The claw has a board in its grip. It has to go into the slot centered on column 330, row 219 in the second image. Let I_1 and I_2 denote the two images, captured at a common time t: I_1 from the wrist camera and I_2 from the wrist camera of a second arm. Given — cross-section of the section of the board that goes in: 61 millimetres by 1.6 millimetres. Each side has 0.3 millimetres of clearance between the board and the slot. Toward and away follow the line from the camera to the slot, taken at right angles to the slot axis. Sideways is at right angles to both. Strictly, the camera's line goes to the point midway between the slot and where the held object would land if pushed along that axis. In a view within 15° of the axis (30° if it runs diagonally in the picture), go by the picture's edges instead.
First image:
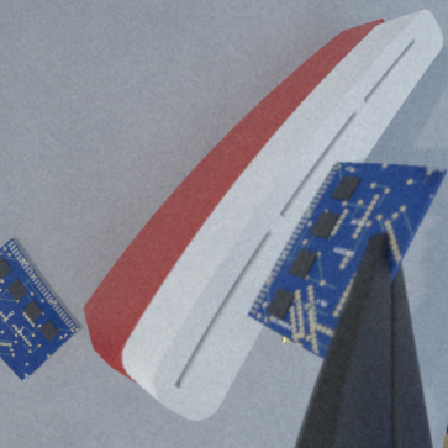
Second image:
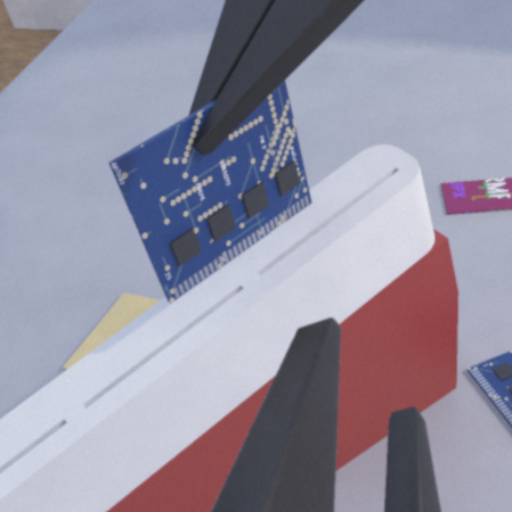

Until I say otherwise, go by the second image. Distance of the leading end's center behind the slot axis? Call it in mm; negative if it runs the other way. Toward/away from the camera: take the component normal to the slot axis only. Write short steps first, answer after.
The second image: leading end at (244, 250), slot at (330, 219)
The first image: leading end at (292, 235), slot at (224, 304)
Let g be the gap along the axis, d the offset away from the second image's camera, and s the offset to the right in the second image
s ≈ -29.7 mm
In the second image it looks 0.1 mm out along the axis: 0.76 g + 0.65 d + 0.05 s = 0.1
In the first image it looks -27.4 mm across the axis (down is positive): 0.69 d + 0.73 s = -27.4
Solving: g = 9.2 mm, d = -8.3 mm
=> -8.3

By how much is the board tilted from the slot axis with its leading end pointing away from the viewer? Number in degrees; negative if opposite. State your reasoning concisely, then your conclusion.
Leading end at (244, 250)
30 mm back along its center line: (217, 165)
If it were straight, that would be at (206, 176)
The difference has a component of 6.7 px away from the viewer
At about 2.13 px/mm, that's 6.7 / 2.13 = 3.1 mm
Its rear end leans asin(3.1 / 30) = 6° that way, so its leading end points toward the viewer
=> -6

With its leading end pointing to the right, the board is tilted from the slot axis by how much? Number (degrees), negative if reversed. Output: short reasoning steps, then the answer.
Leading end at (244, 250)
30 mm back along its center line: (217, 165)
If it were straight, that would be at (206, 176)
The difference has a component of 13.6 px to the right
At about 3.49 px/mm, that's 13.6 / 3.49 = 3.9 mm
Its rear end leans asin(3.9 / 30) = 7° that way, so its leading end points to the left
=> -7

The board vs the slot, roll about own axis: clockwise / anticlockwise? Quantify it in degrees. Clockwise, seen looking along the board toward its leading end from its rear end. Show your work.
Across its leading end, its midline runs from (172, 301) to (308, 204)
Matched to the slot, that would run from (163, 294) to (317, 209)
So it's rolled about 9° anticlockwise
=> 9° anticlockwise

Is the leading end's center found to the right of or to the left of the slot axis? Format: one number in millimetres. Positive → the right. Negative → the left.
-29.7

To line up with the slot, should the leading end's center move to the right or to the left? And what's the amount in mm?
29.7 mm right
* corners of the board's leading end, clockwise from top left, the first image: (333, 163), (336, 166), (251, 314), (248, 312)
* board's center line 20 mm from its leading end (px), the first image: (331, 245)
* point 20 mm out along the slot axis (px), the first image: (258, 312)
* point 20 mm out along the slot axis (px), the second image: (313, 172)
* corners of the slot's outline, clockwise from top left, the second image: (257, 271), (394, 167), (398, 170), (261, 274)
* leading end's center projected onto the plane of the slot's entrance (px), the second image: (253, 269)
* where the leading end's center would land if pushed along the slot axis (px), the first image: (276, 235)

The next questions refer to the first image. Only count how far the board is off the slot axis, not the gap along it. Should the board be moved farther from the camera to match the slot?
No

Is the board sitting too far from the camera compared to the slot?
Yes

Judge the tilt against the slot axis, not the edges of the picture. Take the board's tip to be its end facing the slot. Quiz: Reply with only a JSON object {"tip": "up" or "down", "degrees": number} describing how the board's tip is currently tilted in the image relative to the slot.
{"tip": "up", "degrees": 9}

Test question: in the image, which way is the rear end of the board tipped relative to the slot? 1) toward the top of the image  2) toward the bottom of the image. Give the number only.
2
